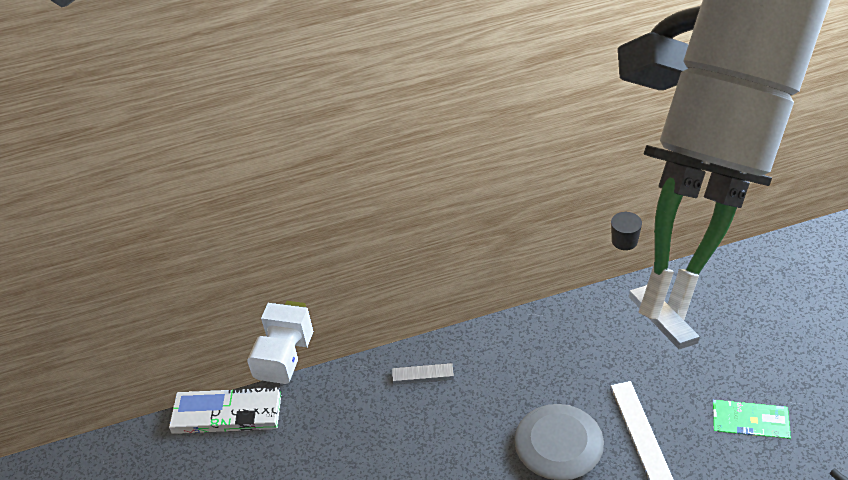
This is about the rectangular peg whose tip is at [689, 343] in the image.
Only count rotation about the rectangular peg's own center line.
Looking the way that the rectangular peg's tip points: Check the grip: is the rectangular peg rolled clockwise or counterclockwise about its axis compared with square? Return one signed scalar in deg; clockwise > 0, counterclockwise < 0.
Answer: 25.4
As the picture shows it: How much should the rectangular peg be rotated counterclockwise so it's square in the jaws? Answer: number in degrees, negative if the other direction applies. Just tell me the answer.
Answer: -25.4
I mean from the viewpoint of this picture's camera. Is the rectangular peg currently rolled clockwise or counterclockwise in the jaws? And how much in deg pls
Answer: Counterclockwise, 25.4°
